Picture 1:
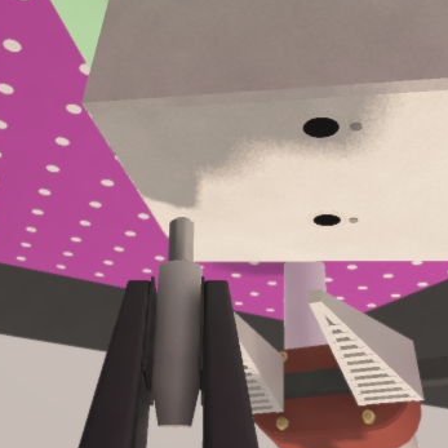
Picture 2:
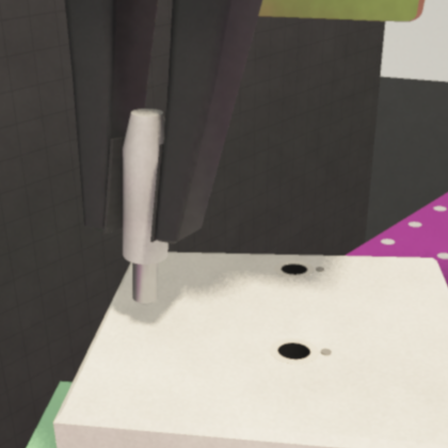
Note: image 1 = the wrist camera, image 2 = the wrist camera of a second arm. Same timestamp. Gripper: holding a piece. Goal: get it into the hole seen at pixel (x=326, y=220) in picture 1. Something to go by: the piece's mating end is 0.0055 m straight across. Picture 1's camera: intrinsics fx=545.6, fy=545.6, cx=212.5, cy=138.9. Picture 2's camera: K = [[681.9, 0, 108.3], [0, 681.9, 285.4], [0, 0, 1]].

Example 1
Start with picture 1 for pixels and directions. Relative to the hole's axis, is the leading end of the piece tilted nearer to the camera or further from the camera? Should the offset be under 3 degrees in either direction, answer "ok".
ok

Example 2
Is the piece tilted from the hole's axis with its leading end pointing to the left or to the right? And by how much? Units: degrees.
left, 4.2 degrees

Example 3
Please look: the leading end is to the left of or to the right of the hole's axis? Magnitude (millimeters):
left, 32.5 mm

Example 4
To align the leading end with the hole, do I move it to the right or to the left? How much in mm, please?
right, 32.5 mm

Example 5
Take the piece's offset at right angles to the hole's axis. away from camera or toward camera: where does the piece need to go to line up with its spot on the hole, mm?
away from camera, 5.4 mm

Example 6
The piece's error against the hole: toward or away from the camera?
Toward
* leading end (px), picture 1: [181, 220]
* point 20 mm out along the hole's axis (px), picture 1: [330, 307]
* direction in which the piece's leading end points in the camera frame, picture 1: [0.00, -0.83, 0.56]
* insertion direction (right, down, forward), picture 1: [0.07, -0.83, 0.56]
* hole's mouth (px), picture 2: [294, 351]
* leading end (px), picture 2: [144, 300]
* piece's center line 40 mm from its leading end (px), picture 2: [147, 115]
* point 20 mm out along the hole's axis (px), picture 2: [298, 257]
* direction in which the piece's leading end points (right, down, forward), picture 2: [0.01, 0.88, 0.47]
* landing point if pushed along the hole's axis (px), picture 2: [146, 318]
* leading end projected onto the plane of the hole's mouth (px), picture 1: [184, 203]
